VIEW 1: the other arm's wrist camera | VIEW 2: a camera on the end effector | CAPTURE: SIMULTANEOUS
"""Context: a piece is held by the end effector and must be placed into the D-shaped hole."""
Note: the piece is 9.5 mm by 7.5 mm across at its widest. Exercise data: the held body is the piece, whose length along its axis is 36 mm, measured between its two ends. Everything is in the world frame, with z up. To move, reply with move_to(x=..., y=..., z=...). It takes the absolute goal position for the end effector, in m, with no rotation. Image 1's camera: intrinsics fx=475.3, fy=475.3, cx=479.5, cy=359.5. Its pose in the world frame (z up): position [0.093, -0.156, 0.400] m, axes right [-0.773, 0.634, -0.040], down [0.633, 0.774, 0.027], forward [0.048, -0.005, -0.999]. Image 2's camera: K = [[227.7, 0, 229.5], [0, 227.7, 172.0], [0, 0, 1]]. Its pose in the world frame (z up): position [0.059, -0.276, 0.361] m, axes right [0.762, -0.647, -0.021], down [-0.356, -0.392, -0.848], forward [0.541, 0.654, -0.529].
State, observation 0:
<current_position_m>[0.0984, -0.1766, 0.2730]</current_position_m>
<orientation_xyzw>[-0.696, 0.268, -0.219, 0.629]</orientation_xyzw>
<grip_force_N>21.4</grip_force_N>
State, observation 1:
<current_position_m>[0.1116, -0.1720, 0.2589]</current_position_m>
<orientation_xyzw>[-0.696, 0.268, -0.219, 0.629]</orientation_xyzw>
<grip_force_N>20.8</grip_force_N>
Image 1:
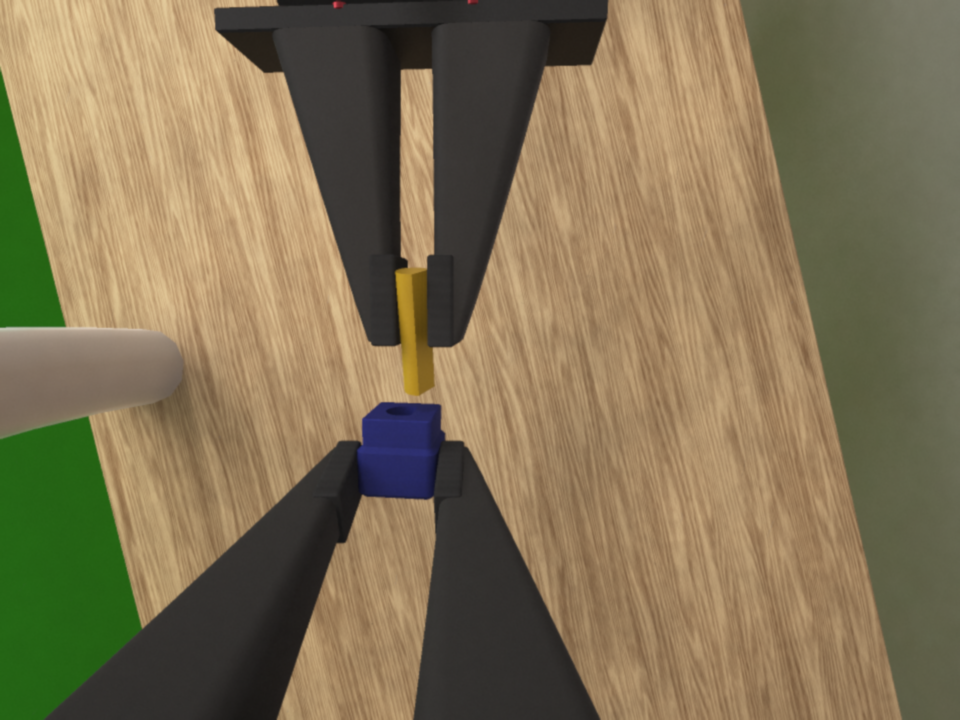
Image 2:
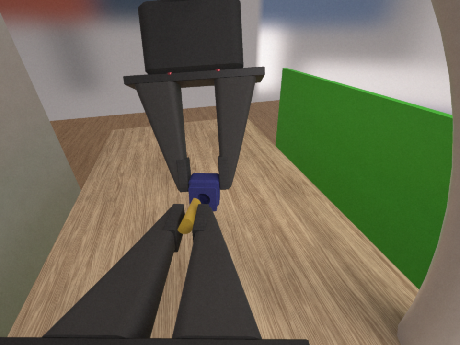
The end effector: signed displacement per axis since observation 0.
[0.0132, 0.0046, -0.0141]
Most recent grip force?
20.8 N
